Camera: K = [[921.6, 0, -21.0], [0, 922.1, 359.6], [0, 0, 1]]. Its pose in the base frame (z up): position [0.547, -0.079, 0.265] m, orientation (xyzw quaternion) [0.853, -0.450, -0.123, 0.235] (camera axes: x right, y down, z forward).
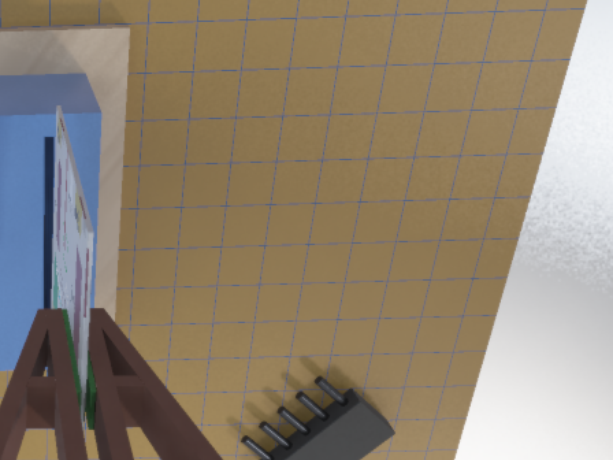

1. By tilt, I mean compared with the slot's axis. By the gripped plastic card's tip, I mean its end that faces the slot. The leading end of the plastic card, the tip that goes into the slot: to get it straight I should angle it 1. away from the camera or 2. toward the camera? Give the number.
2
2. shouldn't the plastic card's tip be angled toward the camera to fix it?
yes
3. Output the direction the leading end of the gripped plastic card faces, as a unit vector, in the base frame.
[-0.04, -0.05, -1.00]
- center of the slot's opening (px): [48, 242]
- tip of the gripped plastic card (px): [55, 218]
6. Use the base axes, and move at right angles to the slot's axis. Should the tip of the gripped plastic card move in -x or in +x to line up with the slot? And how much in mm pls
9.5 mm -x
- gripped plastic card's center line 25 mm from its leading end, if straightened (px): [63, 261]
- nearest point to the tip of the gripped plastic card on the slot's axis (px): [51, 260]
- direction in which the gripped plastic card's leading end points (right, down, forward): [0.02, -0.46, 0.89]
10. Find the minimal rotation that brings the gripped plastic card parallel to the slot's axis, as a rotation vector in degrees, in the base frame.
[3, -2, 0]
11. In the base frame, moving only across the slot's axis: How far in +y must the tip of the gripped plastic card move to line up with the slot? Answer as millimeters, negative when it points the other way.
-5.8
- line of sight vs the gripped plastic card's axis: 19 deg
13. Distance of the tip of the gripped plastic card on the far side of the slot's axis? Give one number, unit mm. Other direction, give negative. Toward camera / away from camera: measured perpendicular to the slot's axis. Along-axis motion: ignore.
-10.8
